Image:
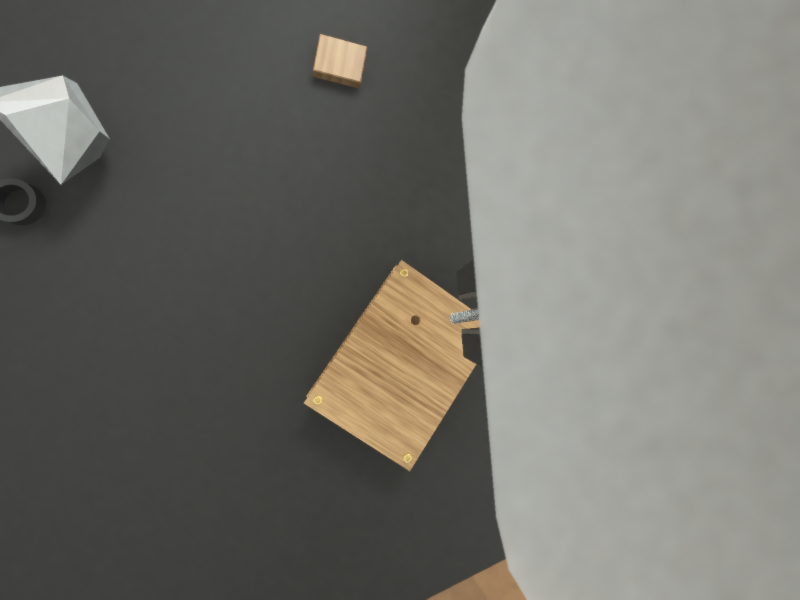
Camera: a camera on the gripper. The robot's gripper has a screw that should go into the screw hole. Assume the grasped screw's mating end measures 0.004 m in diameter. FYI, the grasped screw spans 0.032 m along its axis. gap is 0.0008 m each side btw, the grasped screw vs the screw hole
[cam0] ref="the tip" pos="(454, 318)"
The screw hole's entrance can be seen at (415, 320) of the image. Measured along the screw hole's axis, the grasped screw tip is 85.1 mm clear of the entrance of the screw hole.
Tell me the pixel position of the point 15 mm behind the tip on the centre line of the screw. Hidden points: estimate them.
(471, 315)
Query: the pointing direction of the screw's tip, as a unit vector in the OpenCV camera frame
[-0.27, 0.12, 0.96]
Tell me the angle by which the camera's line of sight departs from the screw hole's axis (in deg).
12
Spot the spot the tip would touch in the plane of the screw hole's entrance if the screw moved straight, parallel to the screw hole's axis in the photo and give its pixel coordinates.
(410, 320)
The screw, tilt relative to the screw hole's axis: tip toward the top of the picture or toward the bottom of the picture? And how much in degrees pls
3° down
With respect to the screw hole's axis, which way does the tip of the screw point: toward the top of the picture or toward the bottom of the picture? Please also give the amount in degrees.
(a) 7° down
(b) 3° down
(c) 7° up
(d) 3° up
b
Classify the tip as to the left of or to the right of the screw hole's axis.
left
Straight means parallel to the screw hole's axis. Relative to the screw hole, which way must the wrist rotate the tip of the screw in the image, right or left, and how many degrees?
Right, 6 degrees
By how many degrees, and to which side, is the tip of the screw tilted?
6° to the left
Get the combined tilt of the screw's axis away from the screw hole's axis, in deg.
7
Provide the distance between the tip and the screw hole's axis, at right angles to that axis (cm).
0.31
